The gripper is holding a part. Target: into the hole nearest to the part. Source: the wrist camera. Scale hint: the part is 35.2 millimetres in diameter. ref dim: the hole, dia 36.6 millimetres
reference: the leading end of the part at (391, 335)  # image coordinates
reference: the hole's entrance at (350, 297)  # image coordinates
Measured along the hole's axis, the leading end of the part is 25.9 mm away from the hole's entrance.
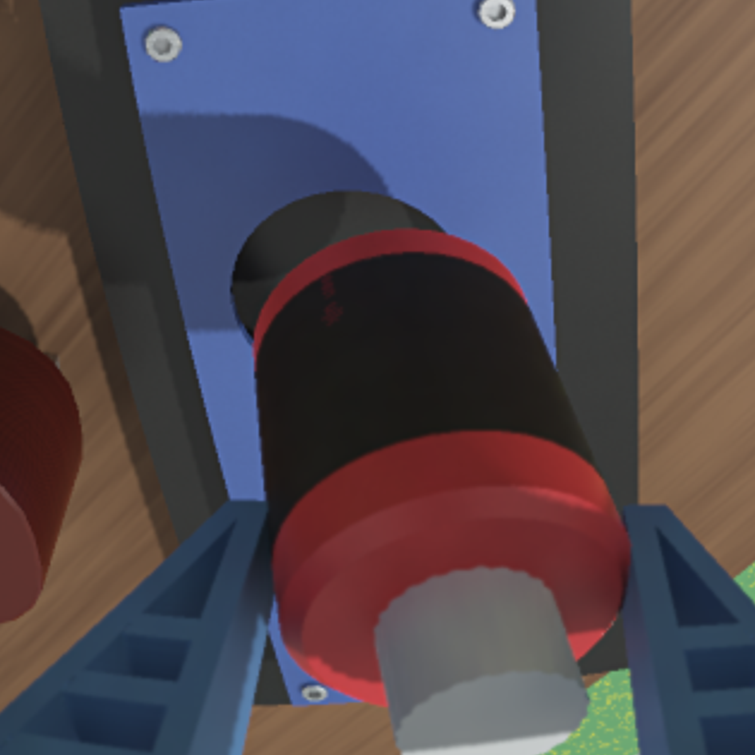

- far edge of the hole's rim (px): (352, 393)
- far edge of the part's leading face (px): (389, 424)
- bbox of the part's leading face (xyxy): [268, 234, 510, 424]
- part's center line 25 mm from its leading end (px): (425, 474)
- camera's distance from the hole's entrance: 16.9 cm
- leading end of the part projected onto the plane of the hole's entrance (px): (387, 238)
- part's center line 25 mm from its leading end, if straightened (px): (396, 462)
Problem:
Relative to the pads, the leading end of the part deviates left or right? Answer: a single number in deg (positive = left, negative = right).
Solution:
13.0
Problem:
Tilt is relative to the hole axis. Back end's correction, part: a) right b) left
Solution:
b
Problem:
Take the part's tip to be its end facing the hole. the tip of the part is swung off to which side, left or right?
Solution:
left
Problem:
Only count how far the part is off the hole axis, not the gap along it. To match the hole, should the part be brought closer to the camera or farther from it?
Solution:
Farther
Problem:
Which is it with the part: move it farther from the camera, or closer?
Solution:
Move it farther from the camera, 10 mm.
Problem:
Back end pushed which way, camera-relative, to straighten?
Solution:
Toward the camera.
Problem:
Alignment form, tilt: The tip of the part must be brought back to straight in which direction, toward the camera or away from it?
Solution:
The tip must be brought back 4.7° away from the camera.
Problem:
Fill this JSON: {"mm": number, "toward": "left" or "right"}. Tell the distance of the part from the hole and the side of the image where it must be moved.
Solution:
{"mm": 6, "toward": "left"}
